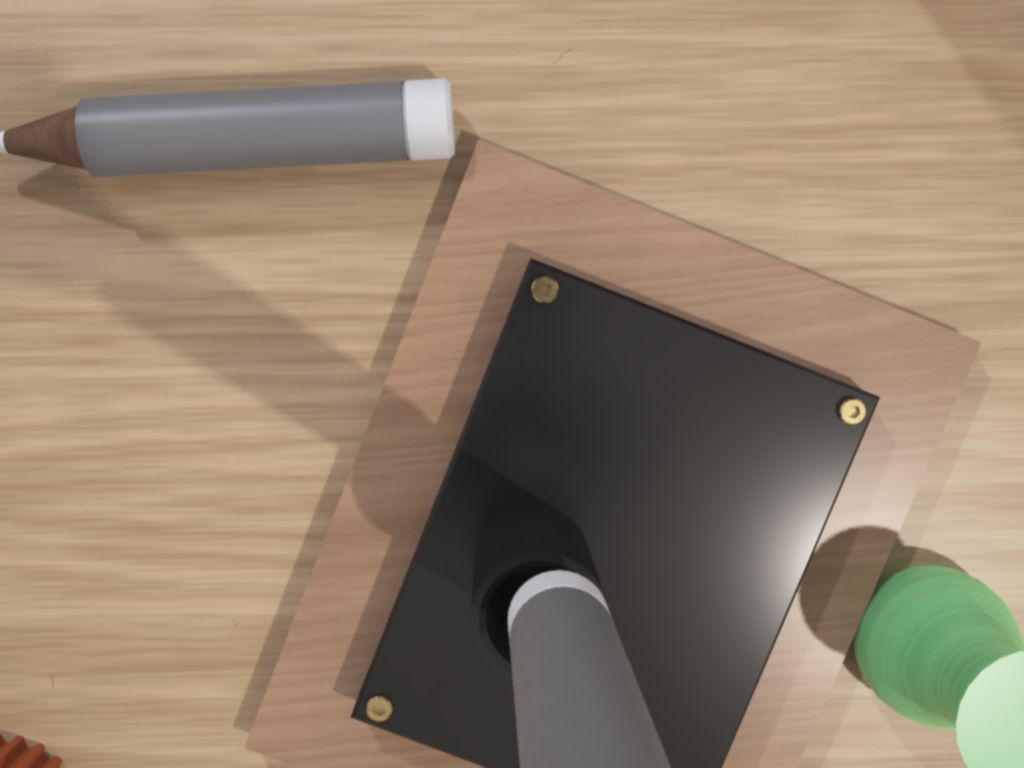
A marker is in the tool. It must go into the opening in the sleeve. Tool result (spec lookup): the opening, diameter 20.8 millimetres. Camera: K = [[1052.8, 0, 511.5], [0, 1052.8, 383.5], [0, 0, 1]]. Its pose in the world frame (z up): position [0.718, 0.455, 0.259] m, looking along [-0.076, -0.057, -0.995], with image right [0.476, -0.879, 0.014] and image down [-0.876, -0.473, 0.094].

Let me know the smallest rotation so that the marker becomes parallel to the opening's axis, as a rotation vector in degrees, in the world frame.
[-1, 0, 0]

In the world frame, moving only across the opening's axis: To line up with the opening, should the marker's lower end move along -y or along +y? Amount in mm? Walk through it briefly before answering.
Move right ≈ -3.4 mm, along [0.60, -0.80, 0.00]
Move farther from the camera ≈ 4.0 mm, along [-0.80, -0.60, 0.00]
y: -3.4 × -0.8 + 4.0 × -0.6 = 0.3 mm
=> +y, 0.3 mm

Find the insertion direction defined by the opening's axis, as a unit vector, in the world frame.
[0.00, 0.00, -1.00]

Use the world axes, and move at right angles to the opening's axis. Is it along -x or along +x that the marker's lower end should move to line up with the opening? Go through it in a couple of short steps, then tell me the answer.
Move right ≈ -3.4 mm, along [0.60, -0.80, 0.00]
Move farther from the camera ≈ 4.0 mm, along [-0.80, -0.60, 0.00]
x: -3.4 × 0.6 + 4.0 × -0.8 = -5.2 mm
=> -x

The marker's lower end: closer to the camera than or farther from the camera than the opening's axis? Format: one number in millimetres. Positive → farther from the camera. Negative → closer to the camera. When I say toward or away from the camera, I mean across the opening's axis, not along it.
-4.0

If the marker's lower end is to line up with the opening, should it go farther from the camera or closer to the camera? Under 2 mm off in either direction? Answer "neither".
farther

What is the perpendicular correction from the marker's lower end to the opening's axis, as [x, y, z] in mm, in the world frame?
[-5.2, 0.3, 0.0]

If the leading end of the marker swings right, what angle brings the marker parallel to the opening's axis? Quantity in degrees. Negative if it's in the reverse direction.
1
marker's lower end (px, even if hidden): [557, 618]
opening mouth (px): [539, 620]
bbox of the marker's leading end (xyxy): [513, 574, 602, 661]
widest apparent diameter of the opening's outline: 108 px
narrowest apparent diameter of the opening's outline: 105 px
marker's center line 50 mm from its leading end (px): [585, 737]
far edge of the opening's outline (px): [547, 672]
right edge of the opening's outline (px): [593, 612]
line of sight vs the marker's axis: 18 degrees
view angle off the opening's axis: 18 degrees
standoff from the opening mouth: 12.0 mm
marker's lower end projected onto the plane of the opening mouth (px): [554, 598]
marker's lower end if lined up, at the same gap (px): [542, 642]
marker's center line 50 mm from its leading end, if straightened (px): [579, 737]
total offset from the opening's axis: 5.2 mm
